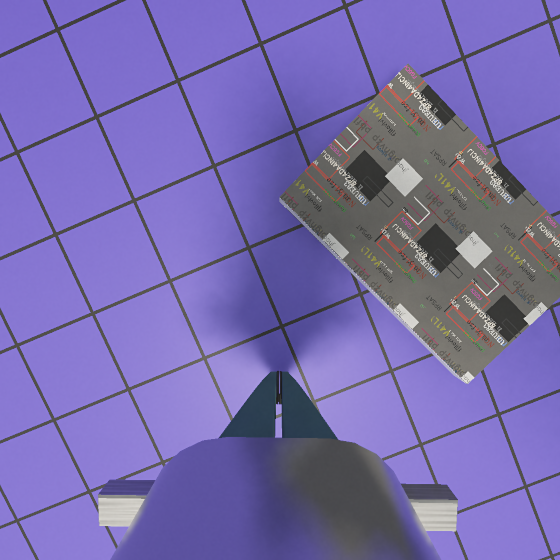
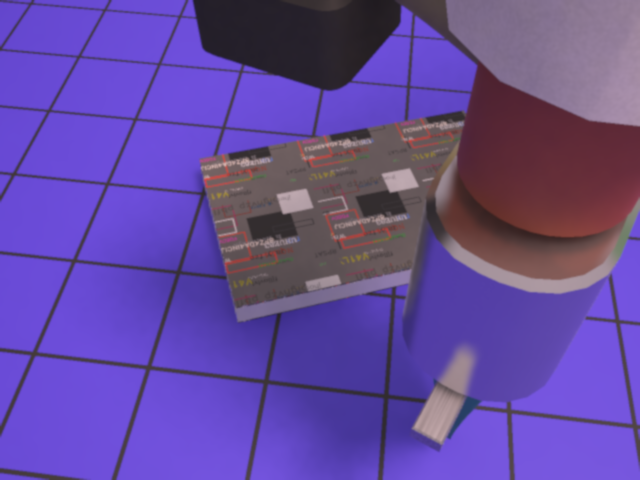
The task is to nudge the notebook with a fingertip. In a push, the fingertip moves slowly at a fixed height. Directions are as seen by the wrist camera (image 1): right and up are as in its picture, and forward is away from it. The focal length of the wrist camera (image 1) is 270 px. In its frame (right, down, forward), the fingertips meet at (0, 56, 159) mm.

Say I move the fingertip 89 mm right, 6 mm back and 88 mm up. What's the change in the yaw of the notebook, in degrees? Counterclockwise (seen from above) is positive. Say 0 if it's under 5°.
0

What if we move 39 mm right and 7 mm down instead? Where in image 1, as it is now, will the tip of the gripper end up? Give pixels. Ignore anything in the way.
(345, 386)

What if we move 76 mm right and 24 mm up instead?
(407, 333)

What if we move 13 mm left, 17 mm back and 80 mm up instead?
(255, 234)
